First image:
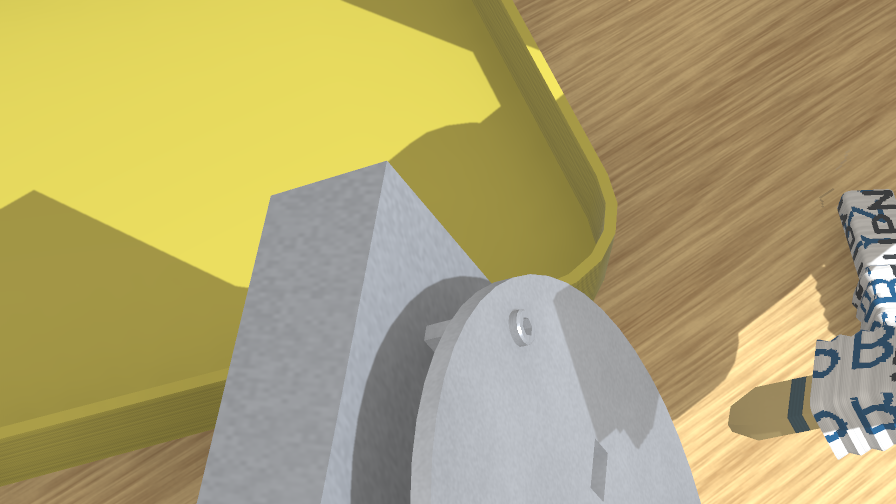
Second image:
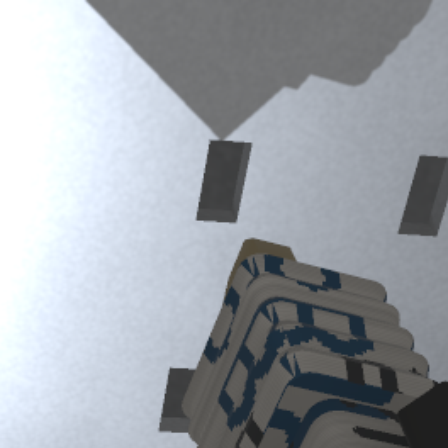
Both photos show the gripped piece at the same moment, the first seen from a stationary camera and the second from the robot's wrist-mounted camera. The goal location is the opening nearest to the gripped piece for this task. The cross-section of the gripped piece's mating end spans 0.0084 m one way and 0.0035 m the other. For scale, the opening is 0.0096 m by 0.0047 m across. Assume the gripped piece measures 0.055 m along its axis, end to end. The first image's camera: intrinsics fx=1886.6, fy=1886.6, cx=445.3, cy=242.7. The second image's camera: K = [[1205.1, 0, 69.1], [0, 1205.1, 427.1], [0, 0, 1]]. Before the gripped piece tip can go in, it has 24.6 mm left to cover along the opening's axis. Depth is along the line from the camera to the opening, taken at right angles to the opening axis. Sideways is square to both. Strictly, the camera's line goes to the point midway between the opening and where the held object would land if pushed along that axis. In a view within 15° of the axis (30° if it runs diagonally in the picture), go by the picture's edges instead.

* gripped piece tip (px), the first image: (731, 418)
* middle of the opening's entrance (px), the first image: (599, 470)
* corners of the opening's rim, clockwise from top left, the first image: (595, 438), (607, 453), (603, 502), (590, 487)
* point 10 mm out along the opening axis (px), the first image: (654, 459)
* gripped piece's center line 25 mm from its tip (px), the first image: (882, 387)
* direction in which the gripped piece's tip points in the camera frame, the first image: [-0.85, 0.23, 0.46]
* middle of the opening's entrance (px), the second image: (223, 182)
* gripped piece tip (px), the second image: (244, 261)
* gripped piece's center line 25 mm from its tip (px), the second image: (306, 413)
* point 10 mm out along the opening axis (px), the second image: (240, 221)
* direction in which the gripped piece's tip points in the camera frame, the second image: [-0.07, -0.57, 0.82]
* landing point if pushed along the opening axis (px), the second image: (203, 157)
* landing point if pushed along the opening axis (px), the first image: (592, 447)
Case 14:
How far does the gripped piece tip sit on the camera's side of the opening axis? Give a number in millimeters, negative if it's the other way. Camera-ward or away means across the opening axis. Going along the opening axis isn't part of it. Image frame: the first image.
0.6
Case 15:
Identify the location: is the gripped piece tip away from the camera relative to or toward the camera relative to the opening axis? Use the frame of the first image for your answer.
toward
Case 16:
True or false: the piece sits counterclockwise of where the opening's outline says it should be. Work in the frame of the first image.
False.
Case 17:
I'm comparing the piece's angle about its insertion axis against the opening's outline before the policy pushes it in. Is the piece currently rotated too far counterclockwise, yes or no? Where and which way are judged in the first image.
No.
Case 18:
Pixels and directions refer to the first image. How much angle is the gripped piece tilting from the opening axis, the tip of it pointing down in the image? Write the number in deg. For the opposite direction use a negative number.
0.0
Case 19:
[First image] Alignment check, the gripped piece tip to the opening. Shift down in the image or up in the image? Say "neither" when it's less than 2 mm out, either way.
down
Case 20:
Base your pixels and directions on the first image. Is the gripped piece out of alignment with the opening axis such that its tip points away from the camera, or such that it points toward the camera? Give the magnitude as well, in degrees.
0.0 degrees
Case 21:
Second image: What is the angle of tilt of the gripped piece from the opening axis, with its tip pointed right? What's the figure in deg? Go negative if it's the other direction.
0.0
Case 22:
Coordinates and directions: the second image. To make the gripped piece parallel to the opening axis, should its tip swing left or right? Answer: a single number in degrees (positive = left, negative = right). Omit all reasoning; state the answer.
0.0
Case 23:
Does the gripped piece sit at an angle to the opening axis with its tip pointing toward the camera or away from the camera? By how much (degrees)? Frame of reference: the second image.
0.0 degrees
